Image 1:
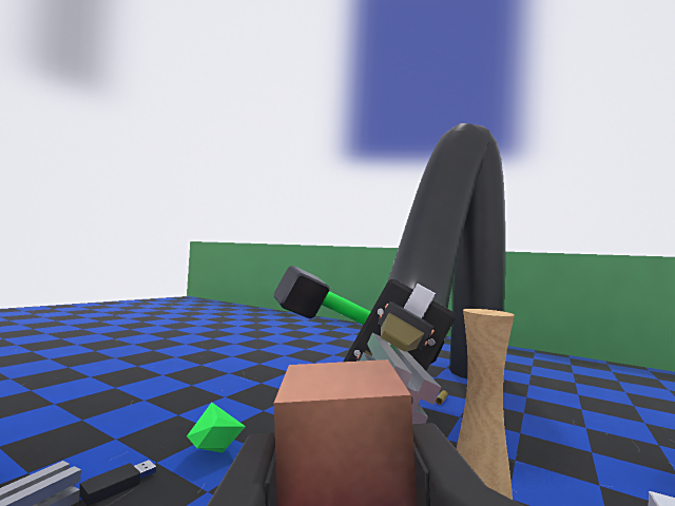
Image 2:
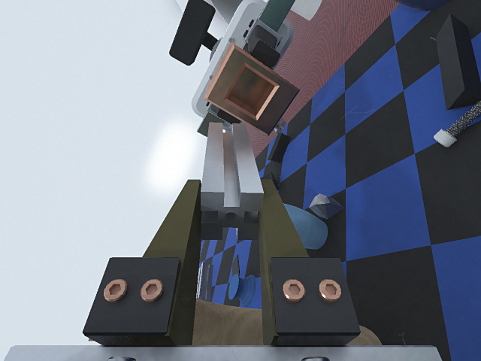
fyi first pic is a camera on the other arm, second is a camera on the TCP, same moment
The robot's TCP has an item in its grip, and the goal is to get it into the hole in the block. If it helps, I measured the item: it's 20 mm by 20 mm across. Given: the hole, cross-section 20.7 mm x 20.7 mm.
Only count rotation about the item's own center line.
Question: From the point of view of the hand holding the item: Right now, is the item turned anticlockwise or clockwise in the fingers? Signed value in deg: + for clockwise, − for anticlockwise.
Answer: +4
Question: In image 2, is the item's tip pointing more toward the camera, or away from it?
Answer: Away
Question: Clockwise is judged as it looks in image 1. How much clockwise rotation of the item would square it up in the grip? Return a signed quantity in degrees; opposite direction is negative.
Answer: +4
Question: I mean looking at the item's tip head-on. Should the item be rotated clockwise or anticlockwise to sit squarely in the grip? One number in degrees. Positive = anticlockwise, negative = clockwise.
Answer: -4
